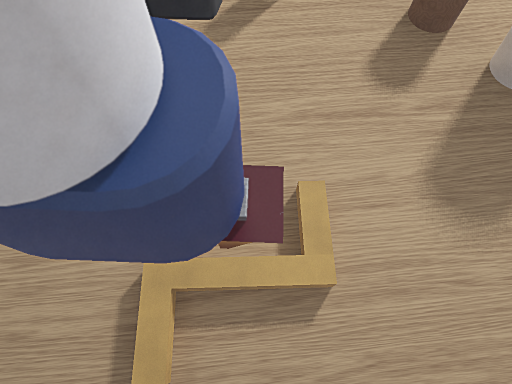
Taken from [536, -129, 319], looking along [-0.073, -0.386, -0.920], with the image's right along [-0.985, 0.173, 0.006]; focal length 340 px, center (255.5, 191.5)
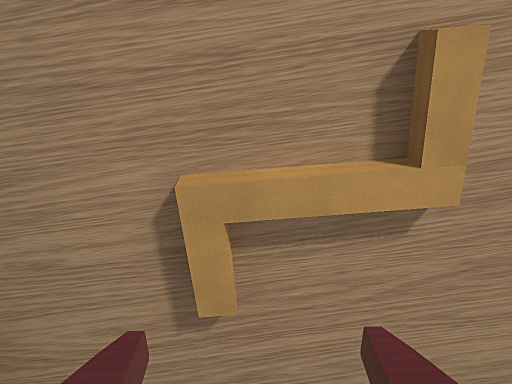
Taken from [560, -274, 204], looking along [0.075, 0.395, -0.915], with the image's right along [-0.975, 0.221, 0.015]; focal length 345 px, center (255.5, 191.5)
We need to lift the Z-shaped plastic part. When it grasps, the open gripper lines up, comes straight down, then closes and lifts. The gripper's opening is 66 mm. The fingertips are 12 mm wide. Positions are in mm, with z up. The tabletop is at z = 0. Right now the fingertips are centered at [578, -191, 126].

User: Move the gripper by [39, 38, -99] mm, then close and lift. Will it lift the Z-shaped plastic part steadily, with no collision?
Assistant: No

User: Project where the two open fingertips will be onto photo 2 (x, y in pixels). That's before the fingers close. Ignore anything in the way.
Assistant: [152, 270] and [259, 268]

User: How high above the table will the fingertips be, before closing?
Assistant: 27 mm
